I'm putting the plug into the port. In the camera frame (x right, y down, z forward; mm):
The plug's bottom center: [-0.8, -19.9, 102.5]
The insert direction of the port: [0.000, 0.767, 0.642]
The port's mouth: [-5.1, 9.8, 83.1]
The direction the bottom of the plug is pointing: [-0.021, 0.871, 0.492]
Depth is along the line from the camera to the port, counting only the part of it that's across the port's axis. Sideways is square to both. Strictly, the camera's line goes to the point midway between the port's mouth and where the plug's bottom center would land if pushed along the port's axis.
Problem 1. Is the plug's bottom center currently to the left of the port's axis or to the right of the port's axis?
right

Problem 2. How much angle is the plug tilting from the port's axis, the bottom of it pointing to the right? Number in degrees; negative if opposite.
-2

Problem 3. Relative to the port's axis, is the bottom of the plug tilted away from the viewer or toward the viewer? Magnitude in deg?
10° toward

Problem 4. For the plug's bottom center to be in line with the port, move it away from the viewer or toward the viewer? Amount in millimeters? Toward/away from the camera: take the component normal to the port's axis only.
33.7 mm toward
